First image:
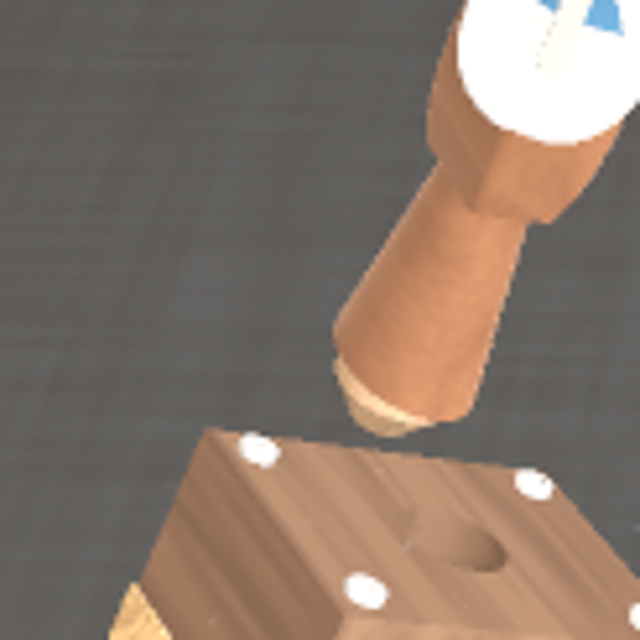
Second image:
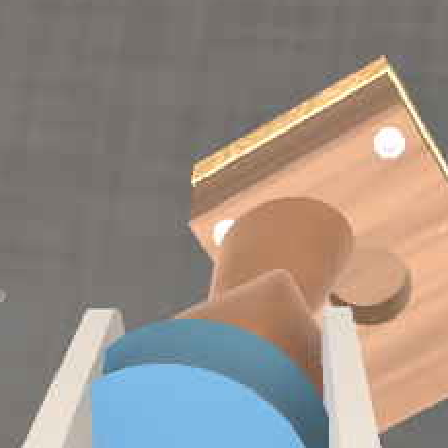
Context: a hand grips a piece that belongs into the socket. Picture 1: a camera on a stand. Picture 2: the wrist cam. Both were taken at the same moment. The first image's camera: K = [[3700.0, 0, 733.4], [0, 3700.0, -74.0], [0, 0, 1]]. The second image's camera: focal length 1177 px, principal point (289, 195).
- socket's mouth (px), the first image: (452, 539)
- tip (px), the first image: (378, 418)
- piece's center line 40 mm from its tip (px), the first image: (495, 165)
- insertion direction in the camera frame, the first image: [-0.40, 0.89, 0.22]
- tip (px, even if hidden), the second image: (293, 235)
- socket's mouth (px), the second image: (369, 286)
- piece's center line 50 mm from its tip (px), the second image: (234, 365)
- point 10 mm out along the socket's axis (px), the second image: (374, 307)
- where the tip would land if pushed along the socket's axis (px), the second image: (291, 201)
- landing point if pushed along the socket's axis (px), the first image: (325, 540)
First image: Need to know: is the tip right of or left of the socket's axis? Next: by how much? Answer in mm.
left, 15.2 mm
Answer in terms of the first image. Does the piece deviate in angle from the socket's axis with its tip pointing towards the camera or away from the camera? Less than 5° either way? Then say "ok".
away
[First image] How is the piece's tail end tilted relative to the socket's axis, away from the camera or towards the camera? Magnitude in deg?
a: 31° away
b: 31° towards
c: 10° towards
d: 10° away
c
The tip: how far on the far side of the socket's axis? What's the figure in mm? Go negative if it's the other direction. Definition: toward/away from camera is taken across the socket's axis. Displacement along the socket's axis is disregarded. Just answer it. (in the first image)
-16.6
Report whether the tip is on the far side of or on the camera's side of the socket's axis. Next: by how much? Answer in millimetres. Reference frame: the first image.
camera's side, 16.6 mm
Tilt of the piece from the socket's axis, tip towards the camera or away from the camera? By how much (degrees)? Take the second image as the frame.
away, 1°
